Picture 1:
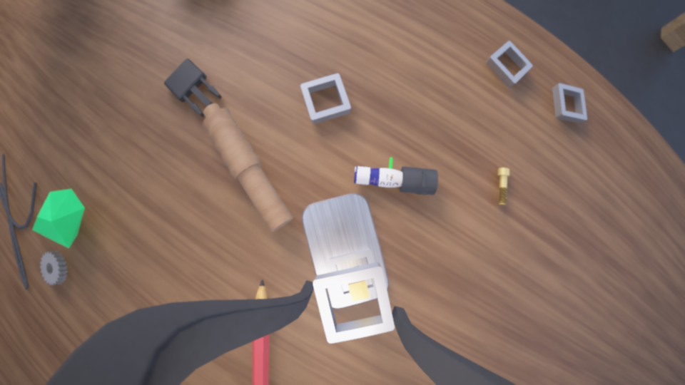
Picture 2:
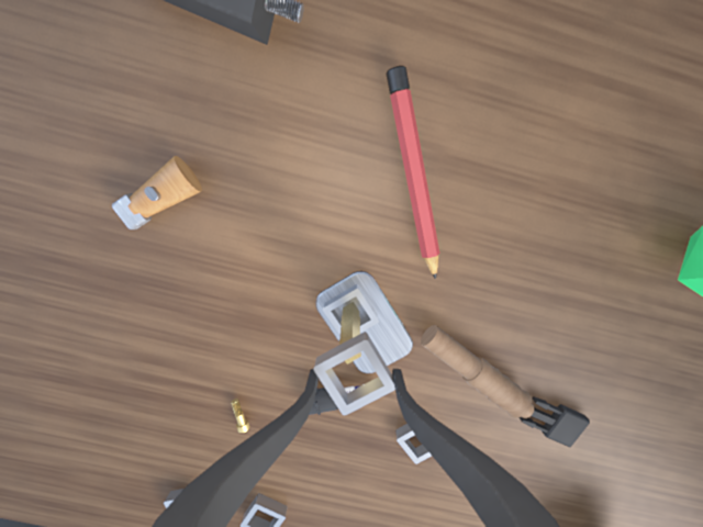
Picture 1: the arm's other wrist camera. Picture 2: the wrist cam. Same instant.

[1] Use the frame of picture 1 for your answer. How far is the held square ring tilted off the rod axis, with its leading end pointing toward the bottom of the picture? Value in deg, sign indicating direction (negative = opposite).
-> -4

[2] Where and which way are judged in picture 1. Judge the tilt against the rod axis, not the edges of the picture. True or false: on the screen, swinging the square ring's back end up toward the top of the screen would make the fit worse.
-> False

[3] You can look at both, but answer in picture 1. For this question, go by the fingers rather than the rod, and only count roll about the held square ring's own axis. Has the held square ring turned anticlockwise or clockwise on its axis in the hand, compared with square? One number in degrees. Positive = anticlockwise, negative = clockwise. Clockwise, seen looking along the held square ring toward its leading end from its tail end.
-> 30

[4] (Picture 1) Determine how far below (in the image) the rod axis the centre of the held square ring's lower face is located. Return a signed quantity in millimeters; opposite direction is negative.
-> 0.3
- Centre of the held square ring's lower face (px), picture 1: (354, 299)
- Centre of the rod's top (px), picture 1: (359, 291)
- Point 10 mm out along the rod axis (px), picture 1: (360, 296)
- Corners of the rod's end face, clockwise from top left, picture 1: (347, 285), (365, 280), (370, 297), (352, 302)
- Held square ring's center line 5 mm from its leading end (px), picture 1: (354, 302)
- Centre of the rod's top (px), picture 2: (349, 354)
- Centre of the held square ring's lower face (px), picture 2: (354, 367)
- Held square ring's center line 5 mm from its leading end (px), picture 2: (354, 373)
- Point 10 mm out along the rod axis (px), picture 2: (349, 365)
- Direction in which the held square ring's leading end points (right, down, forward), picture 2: [0.00, -0.20, 0.98]
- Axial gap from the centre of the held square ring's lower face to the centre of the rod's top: 13.1 mm
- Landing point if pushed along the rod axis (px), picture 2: (354, 352)
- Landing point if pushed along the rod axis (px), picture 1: (352, 292)
